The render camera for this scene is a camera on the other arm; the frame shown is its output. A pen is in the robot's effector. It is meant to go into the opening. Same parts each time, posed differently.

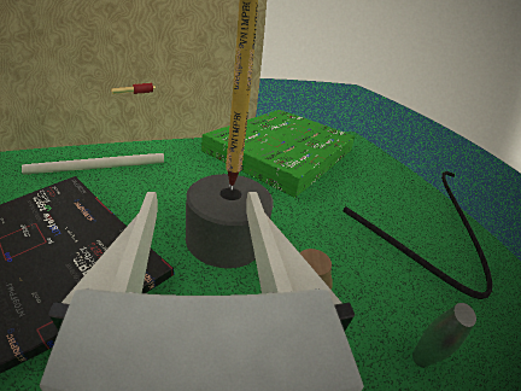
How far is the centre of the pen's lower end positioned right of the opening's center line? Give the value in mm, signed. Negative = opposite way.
0
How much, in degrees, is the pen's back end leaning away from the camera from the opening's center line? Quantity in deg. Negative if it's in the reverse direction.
0
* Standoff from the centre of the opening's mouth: 3 mm

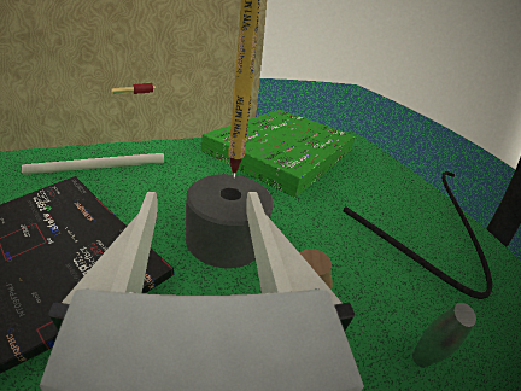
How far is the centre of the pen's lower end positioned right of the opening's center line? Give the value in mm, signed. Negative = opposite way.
+1
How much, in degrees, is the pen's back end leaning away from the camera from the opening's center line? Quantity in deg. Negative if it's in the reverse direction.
0
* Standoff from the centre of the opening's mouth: 11 mm

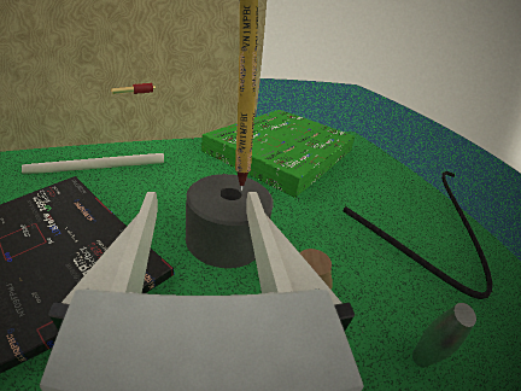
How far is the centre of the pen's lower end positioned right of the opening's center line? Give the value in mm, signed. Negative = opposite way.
+6
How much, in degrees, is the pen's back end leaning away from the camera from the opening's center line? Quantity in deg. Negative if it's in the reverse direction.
+1
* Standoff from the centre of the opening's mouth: 1 mm

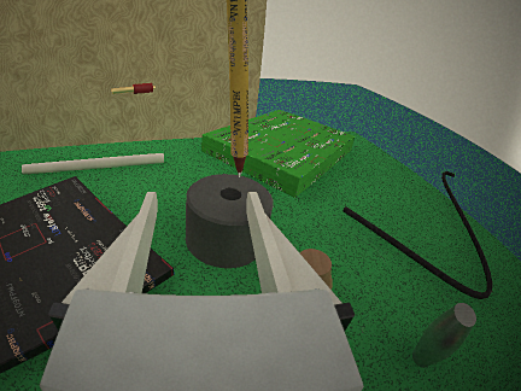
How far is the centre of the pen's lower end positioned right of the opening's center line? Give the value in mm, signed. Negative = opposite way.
+4
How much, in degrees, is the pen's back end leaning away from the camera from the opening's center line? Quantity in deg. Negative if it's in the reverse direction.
-1
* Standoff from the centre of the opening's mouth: 15 mm

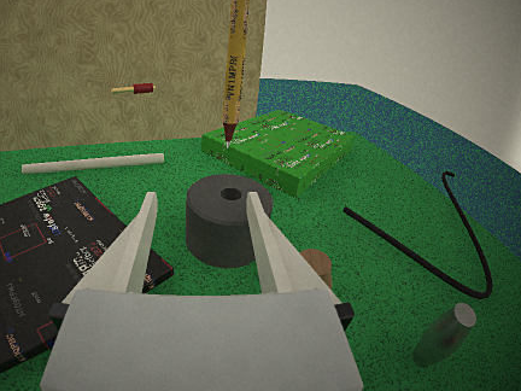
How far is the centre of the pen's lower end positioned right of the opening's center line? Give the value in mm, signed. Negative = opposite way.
-4
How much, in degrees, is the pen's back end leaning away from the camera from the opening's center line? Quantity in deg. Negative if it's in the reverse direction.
+7
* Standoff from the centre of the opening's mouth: 28 mm

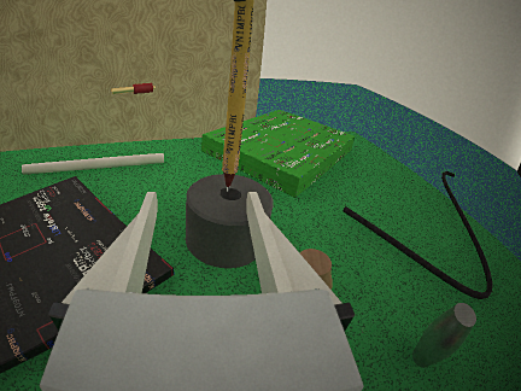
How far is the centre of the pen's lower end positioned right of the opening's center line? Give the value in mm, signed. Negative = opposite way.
-2
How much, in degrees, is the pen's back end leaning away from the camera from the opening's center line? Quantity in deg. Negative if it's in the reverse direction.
0
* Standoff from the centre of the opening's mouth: 1 mm

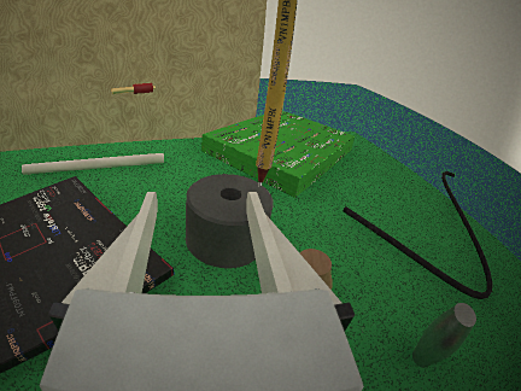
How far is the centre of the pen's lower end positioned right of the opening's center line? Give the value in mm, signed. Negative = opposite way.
+15
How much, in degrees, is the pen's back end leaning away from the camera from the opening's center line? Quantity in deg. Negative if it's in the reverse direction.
0
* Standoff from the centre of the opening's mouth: 7 mm

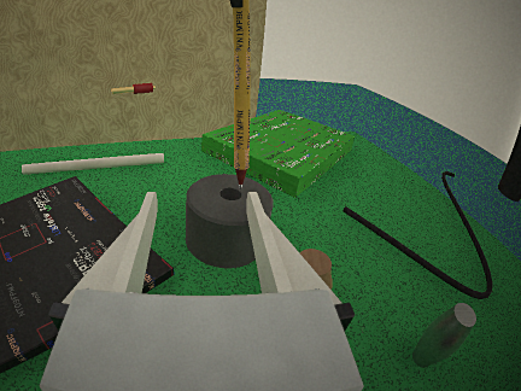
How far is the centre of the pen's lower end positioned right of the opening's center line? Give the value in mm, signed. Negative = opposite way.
+5
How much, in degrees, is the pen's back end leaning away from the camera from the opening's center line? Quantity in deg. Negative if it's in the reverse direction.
+9
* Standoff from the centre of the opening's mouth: 0 mm
